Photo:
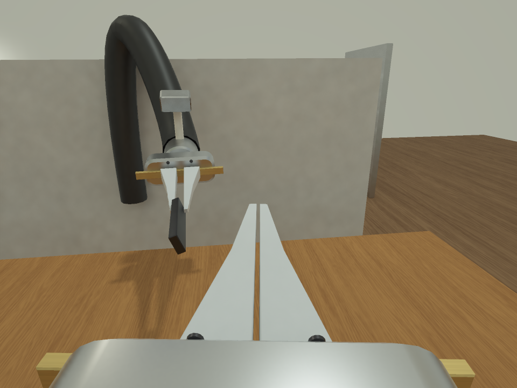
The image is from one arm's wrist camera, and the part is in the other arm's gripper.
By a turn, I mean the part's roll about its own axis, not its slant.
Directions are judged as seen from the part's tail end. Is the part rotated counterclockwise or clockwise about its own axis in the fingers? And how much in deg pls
19° clockwise

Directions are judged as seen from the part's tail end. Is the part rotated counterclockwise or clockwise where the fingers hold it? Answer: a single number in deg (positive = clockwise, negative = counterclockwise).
19
